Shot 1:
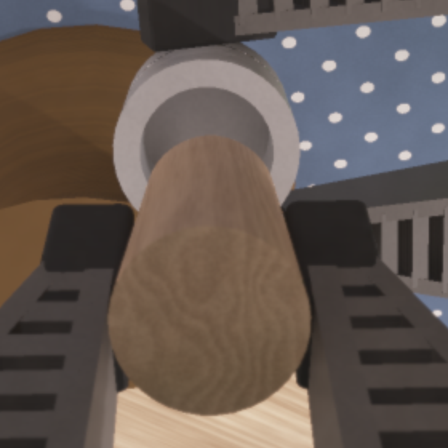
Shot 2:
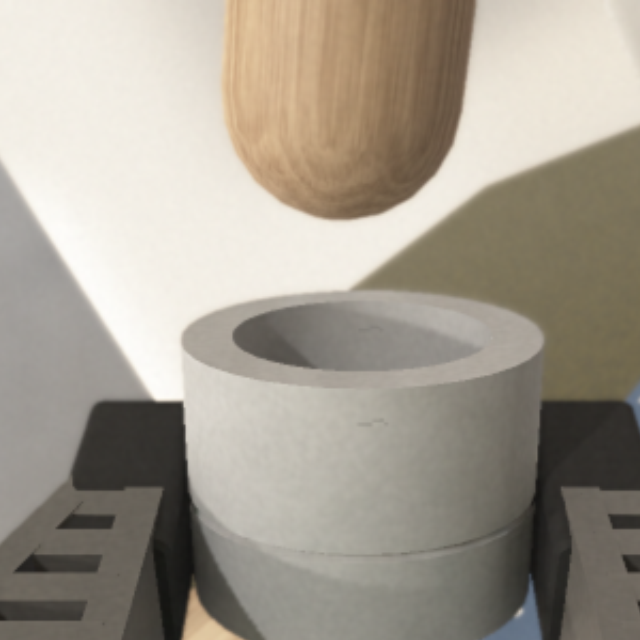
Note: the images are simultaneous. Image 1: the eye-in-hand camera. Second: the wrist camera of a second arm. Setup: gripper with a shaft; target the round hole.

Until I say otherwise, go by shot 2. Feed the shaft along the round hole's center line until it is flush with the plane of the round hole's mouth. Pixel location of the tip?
[332, 334]
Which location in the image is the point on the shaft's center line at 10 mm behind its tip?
[343, 87]
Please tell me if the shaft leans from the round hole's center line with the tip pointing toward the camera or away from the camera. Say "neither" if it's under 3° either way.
neither
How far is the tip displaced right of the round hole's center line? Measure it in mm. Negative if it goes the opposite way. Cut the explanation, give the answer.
-3
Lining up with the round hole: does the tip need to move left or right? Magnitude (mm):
3 mm right
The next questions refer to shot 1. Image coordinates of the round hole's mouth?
[206, 154]
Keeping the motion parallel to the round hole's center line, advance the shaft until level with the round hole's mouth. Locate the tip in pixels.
[210, 168]
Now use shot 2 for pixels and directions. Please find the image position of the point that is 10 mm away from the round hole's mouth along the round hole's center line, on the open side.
[362, 213]
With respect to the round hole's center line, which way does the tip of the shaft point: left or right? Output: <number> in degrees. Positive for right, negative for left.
-6
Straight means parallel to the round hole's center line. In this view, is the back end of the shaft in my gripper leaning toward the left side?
No
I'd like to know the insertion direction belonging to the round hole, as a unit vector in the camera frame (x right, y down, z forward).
[0.00, 0.91, 0.40]
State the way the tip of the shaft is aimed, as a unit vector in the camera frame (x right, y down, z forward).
[-0.10, 0.91, 0.40]
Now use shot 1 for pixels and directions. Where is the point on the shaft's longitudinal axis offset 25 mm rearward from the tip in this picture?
[210, 228]
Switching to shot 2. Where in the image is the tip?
[331, 216]
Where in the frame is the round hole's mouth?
[362, 332]
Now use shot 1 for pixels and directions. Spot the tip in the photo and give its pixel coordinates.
[210, 187]
